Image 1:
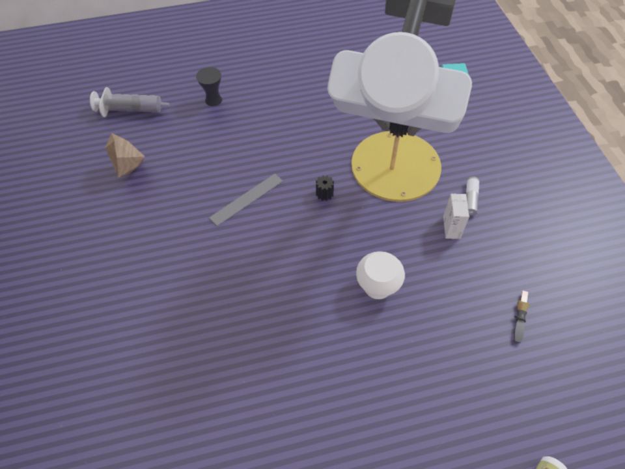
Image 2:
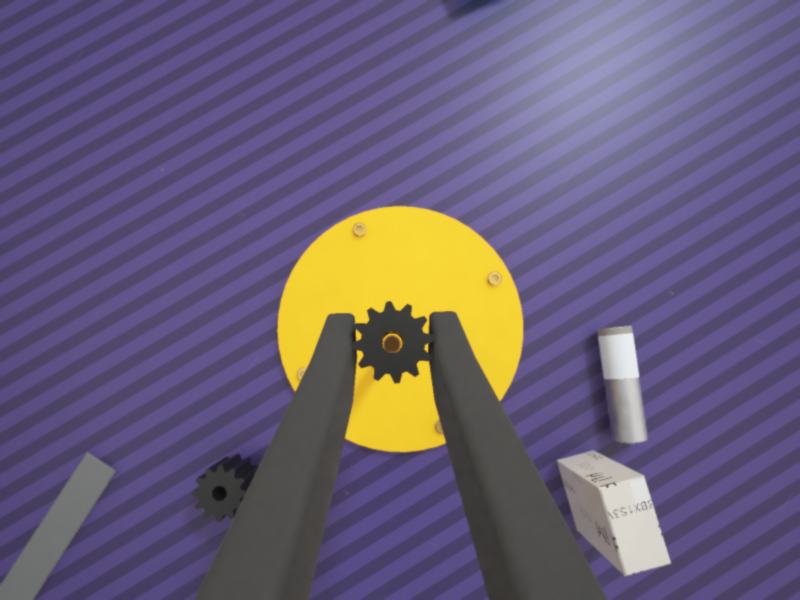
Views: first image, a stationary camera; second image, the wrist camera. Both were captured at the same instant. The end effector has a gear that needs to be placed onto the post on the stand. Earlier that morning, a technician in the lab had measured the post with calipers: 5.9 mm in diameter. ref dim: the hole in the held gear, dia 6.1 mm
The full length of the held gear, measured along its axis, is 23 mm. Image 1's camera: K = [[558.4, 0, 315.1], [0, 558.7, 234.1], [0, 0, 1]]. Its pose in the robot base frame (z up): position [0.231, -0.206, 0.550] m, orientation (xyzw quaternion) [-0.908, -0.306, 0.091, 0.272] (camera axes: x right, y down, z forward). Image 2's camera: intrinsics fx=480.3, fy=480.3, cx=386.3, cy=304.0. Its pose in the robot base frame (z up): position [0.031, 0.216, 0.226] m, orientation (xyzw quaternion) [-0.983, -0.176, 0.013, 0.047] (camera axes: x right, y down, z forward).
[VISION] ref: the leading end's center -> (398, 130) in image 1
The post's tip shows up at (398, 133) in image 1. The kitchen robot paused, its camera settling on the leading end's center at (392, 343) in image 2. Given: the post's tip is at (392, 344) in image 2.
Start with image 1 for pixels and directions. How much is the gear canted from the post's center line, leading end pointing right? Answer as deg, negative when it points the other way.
-0.3
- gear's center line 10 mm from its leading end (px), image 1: (399, 124)
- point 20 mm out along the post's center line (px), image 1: (400, 120)
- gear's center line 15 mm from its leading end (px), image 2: (392, 342)
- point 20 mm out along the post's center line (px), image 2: (392, 343)
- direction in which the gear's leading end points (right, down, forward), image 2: [0.00, 0.10, 1.00]
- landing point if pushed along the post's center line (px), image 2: (392, 343)
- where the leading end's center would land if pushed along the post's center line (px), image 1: (398, 133)

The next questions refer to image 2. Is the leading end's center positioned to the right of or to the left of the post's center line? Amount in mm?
0.0 mm

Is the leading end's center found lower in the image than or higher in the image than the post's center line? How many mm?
0.1 mm higher
